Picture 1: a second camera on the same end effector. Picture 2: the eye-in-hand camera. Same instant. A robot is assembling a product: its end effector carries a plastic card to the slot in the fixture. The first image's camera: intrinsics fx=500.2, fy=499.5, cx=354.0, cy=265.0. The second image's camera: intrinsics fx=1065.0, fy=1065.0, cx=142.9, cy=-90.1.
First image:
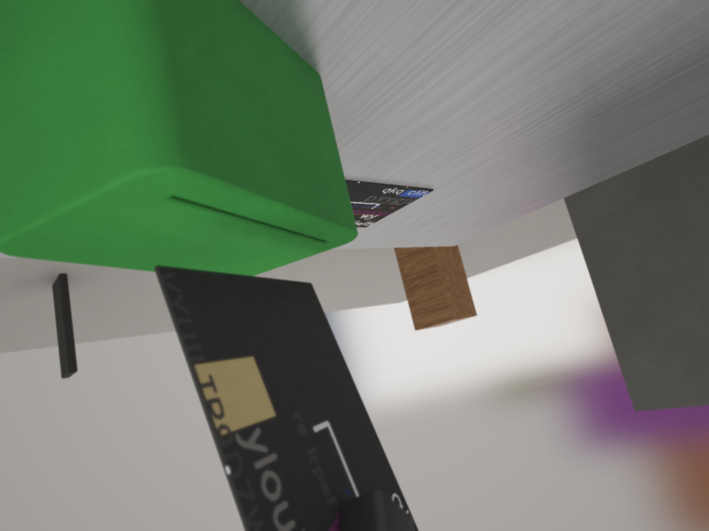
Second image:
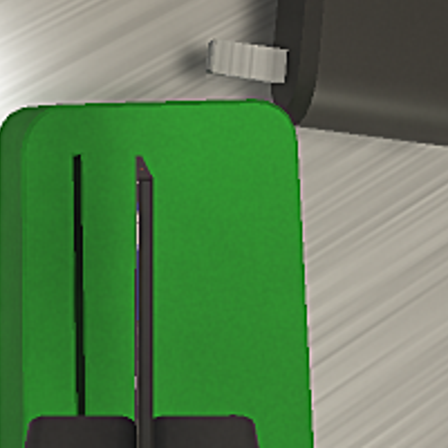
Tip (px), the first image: (250, 276)
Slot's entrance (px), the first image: (266, 225)
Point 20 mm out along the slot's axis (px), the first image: (284, 317)
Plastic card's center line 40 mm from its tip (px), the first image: (323, 459)
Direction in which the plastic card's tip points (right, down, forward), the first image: [-0.41, -0.88, 0.25]
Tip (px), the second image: (138, 357)
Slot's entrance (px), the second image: (80, 347)
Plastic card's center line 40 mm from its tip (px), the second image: (140, 437)
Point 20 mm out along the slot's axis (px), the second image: (105, 381)
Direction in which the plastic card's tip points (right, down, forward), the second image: [-0.01, 0.21, 0.98]
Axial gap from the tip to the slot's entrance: 9.3 mm
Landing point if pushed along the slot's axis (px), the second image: (124, 343)
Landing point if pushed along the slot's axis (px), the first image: (242, 235)

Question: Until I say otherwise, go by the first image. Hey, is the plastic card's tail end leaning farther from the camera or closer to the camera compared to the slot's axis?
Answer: Closer

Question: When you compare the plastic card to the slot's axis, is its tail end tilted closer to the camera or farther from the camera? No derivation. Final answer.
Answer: Closer

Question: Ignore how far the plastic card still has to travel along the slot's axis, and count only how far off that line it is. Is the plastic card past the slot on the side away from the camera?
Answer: Yes

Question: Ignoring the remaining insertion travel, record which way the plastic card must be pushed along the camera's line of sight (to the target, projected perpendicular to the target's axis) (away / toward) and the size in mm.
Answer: Toward, 3.7 mm

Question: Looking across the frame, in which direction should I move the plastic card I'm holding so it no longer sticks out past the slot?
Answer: To the right.

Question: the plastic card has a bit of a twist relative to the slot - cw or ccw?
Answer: cw

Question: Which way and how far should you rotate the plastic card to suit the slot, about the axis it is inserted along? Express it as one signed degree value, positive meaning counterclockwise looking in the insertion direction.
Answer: +1.8°

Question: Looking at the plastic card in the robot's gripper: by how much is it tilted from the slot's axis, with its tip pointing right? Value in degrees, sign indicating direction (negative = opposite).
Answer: -10.5

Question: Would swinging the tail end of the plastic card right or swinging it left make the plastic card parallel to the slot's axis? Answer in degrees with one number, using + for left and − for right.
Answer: 10.5
